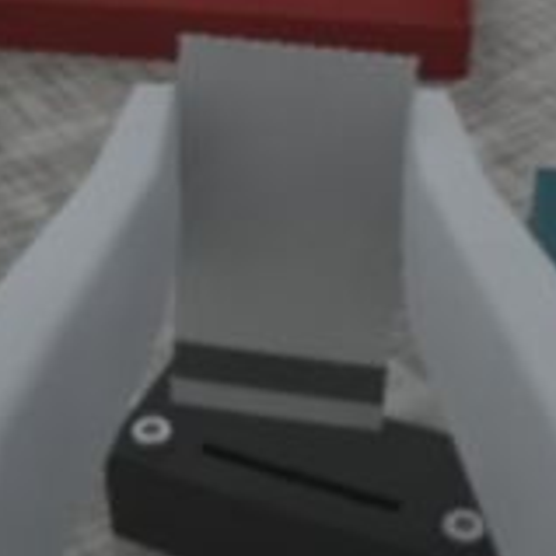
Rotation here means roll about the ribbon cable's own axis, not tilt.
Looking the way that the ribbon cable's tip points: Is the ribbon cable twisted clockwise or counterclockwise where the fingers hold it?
Clockwise
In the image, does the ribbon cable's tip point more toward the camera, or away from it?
Away
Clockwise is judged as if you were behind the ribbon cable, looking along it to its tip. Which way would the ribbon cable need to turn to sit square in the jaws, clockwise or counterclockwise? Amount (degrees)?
9 degrees counterclockwise
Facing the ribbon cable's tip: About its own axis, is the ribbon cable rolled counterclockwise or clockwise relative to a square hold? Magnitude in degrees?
9 degrees counterclockwise
